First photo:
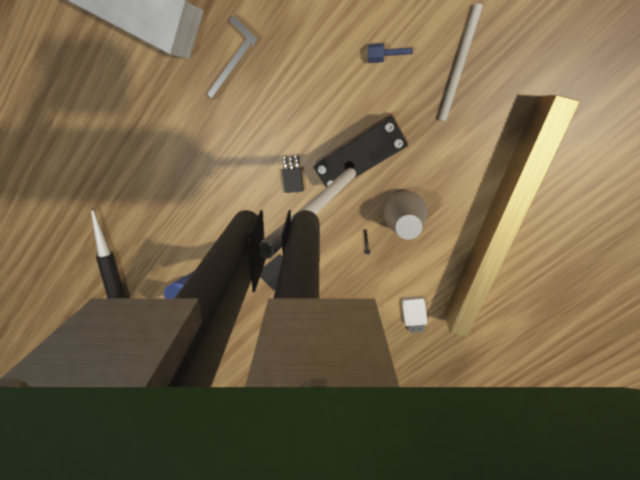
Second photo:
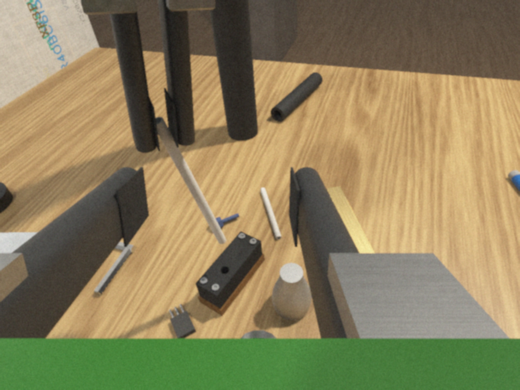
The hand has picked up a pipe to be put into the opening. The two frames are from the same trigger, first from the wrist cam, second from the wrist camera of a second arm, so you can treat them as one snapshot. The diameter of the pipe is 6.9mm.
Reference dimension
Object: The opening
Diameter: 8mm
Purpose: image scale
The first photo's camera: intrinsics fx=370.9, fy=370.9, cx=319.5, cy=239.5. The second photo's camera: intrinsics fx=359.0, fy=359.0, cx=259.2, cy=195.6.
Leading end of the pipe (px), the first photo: [350, 173]
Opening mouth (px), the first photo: [349, 166]
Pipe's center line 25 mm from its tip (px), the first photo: [340, 182]
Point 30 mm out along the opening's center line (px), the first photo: [346, 173]
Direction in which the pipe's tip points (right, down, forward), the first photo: [0.31, -0.37, 0.87]
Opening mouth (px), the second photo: [224, 270]
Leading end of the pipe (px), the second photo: [222, 240]
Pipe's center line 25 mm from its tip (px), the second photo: [213, 223]
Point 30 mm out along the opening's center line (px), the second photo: [220, 249]
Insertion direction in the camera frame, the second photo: [0.06, 0.72, 0.70]
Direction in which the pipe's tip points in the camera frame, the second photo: [0.21, 0.62, 0.76]
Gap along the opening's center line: 38.3 mm
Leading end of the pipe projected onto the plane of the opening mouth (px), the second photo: [227, 267]
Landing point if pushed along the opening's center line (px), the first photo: [354, 164]

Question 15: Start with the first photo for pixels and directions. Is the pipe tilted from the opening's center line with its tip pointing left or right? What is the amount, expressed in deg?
10° right

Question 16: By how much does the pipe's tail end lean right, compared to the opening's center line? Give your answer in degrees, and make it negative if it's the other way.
-10

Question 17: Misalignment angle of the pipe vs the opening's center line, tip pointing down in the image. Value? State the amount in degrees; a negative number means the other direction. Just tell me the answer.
-2

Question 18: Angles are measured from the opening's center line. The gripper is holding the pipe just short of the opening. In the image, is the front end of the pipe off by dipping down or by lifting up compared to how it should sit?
up

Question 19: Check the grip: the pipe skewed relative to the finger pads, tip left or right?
Right

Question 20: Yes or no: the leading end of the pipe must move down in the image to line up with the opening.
Yes

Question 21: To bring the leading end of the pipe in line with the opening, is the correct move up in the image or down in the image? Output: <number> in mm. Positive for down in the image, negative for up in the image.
1.6

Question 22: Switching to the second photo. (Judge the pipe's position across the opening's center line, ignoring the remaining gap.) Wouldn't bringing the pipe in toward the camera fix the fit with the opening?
Yes

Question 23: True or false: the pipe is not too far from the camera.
False

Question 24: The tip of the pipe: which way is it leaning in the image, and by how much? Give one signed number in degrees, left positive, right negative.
-10°

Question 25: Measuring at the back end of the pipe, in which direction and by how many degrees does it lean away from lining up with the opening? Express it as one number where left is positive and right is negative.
+10°
